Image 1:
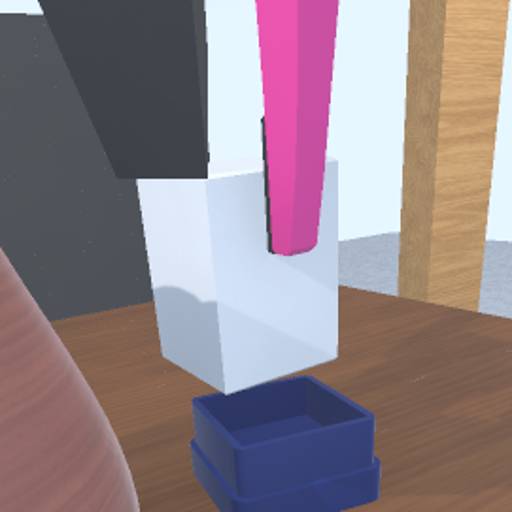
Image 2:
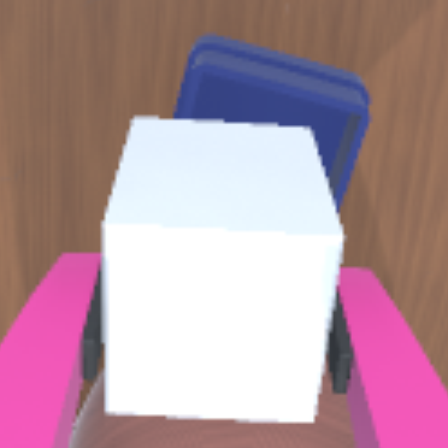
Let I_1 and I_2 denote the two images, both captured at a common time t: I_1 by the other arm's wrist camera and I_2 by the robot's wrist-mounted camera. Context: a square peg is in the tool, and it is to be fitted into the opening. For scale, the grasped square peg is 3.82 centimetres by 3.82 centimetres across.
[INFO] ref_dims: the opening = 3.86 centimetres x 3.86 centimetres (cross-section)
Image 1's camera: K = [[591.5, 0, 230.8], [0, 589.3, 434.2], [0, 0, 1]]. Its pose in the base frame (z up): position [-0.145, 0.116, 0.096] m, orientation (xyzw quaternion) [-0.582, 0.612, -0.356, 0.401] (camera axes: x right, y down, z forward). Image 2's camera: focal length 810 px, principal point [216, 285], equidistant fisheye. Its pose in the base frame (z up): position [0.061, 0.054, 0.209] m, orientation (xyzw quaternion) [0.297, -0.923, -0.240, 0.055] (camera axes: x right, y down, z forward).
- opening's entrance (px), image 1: [277, 407]
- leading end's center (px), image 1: [247, 359]
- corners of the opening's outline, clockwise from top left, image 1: [197, 399], [305, 376], [368, 416], [241, 446]
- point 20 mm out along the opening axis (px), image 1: [274, 343]
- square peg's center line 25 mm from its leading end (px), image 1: [240, 276]
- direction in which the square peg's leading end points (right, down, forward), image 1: [0.08, 0.88, 0.47]
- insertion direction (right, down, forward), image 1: [0.08, 0.90, 0.43]
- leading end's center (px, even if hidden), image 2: [216, 200]
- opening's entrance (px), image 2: [260, 168]
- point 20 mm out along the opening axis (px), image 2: [261, 199]
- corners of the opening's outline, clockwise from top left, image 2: [202, 72], [361, 115], [313, 256], [164, 219]
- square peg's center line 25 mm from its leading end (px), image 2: [216, 252]
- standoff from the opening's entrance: 13.8 mm
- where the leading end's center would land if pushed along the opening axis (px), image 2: [218, 178]
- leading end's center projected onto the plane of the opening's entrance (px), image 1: [249, 401]

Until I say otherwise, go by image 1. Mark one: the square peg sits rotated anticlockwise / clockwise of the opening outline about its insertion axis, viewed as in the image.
anticlockwise

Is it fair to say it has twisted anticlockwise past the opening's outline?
Yes

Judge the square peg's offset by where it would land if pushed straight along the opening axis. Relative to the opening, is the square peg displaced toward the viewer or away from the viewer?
Away from the viewer

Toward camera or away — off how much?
6.3 mm away from the camera.

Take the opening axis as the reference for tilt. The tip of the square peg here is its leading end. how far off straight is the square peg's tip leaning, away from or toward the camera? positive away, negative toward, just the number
+3°

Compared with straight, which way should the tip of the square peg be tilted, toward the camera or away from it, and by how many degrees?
Toward the camera, 3°

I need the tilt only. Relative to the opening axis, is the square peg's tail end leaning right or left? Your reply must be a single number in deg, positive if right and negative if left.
0

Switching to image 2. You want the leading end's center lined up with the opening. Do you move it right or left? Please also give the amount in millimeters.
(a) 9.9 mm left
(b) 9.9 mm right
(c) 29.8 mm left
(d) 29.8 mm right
b

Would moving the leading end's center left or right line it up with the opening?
right
